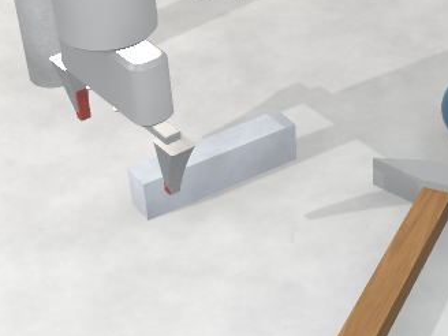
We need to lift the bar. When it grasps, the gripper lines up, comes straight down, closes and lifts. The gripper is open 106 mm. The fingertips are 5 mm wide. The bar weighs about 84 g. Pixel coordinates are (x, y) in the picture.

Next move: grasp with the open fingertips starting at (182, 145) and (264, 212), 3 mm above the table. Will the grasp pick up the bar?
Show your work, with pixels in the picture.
Way in: clear.
The fingers overlap it by 28 mm from their tips.
Width at the pads: 24 mm
Once gripped, the pads press on it head-on.
Weight: about 84 g
Center of mass: (215, 163), 3 mm horizontally from the middle of where it's gripped
The pads can hold that.
Answer: Yes
